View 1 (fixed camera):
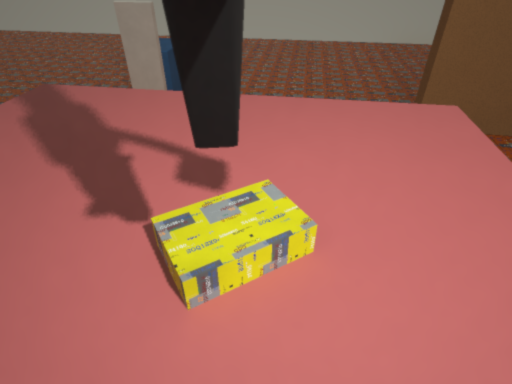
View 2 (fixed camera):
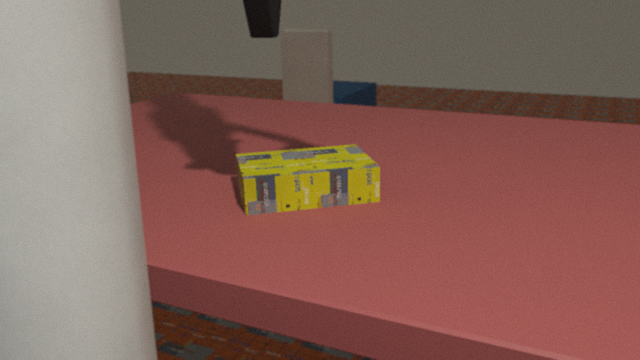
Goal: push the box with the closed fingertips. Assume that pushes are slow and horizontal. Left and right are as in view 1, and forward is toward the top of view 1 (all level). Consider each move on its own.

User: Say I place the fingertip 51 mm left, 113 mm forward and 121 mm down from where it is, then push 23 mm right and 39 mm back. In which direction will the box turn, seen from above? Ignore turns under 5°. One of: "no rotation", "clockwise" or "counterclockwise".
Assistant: counterclockwise

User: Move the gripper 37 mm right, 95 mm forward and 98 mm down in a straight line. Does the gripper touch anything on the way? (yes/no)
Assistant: no

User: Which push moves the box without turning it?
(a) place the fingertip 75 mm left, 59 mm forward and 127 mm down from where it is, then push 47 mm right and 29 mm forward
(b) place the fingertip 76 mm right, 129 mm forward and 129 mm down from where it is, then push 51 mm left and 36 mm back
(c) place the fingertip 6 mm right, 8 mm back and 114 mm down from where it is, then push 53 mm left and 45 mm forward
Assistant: (b)

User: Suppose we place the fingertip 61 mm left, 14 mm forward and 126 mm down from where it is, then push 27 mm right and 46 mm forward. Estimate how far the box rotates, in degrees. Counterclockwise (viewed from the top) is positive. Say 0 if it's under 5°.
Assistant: -15

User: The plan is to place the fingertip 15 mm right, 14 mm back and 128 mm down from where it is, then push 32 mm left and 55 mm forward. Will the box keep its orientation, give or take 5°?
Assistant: No

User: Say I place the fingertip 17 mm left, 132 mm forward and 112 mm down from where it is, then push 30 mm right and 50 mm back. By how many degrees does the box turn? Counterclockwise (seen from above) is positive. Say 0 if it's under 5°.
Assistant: -29

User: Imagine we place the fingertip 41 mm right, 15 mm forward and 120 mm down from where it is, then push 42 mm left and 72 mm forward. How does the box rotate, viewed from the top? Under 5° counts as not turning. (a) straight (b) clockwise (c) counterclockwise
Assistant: c

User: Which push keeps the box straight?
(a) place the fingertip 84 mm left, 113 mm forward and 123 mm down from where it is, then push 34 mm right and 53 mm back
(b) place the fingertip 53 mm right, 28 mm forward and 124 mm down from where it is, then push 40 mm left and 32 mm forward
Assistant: (b)

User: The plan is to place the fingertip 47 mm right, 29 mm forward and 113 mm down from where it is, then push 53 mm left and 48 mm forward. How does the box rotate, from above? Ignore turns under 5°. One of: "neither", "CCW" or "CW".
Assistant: neither

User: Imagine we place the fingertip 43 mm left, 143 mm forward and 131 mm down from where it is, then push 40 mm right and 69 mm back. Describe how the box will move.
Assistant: It slides along with almost no turn.

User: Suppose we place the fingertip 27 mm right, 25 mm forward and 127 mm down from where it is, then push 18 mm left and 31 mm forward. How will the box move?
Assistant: It slides along with almost no turn.
